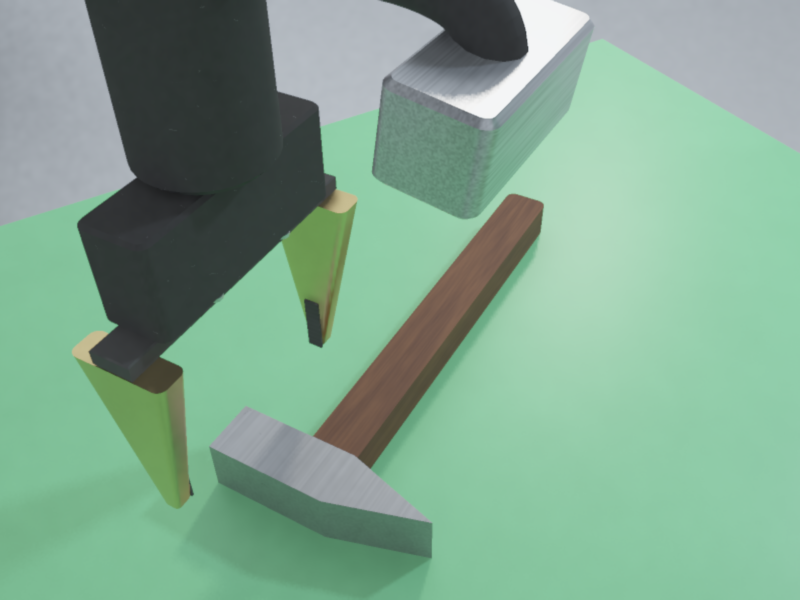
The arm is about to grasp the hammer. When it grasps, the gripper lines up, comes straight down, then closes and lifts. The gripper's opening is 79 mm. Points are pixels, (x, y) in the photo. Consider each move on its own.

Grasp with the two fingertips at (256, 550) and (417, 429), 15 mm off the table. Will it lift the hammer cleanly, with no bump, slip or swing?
Yes.

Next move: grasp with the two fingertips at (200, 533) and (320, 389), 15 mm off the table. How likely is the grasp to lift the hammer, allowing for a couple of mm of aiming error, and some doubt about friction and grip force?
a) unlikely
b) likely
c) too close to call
b

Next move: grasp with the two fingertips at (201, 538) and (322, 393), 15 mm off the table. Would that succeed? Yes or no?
Yes

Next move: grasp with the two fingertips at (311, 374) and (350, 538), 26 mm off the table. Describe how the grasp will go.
The fingers miss it, and close on air.

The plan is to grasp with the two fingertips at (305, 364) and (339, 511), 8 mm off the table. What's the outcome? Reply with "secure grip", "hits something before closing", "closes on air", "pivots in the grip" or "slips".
hits something before closing

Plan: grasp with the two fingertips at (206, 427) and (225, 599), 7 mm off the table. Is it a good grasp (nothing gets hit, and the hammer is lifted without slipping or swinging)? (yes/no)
no

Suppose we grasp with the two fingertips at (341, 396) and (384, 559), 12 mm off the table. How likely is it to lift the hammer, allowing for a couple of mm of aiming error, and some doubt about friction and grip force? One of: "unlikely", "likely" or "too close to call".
too close to call
